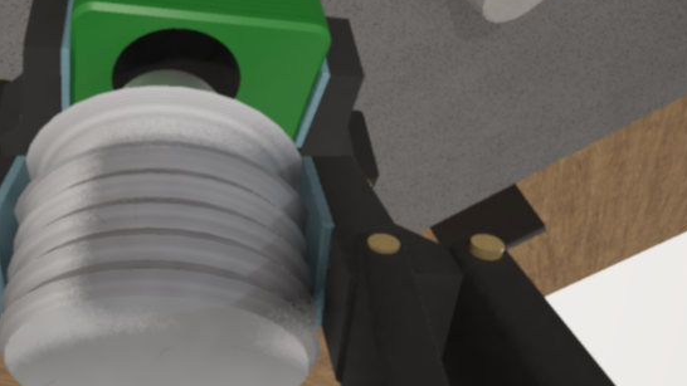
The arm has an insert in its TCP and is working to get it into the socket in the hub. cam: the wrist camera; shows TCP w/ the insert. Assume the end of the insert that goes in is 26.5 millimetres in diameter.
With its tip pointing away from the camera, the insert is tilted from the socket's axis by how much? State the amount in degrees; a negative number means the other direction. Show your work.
If it were straight, the insert would be seen about 43° from end-on
It's seen about 44° from end-on
Its tail end leans 44 - 43 = 1° away from the camera, so its tip points towards the camera
Answer: -1

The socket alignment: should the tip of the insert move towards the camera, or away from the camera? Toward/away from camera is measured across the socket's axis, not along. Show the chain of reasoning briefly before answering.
Tip at [168, 109], socket at [176, 81]
Gap along the axis ≈ 6.3 mm
Pushed straight in, it lands at [168, 91]
Its miss has a component of 9.3 px away from the camera
Scale that way ≈ 3.25 px/mm
Offset = 9.3 / 3.25 = 2.9 mm
Answer: towards

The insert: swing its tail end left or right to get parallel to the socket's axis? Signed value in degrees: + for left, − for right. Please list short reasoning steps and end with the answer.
Tip at [168, 109]
50 mm back along its center line: [160, 298]
If it were straight, that would be at [169, 296]
The difference has a component of 9.7 px left
At about 5.44 px/mm, that's 9.7 / 5.44 = 1.8 mm
Its tail end leans asin(1.8 / 50) = 2° that way, so its tip points right
Answer: -2

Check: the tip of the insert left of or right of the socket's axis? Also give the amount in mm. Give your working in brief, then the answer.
Tip at [168, 109], socket at [176, 81]
Gap along the axis ≈ 6.3 mm
Pushed straight in, it lands at [168, 91]
Its miss has a component of 7.9 px left
Scale that way ≈ 4.24 px/mm
Offset = 7.9 / 4.24 = 1.9 mm
Answer: left, 1.9 mm
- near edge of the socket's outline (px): [175, 27]
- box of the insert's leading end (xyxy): [117, 69, 219, 144]
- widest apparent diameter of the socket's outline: 129 px
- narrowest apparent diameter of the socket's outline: 100 px
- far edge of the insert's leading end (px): [169, 144]
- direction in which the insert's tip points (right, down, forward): [0.02, -0.79, 0.62]
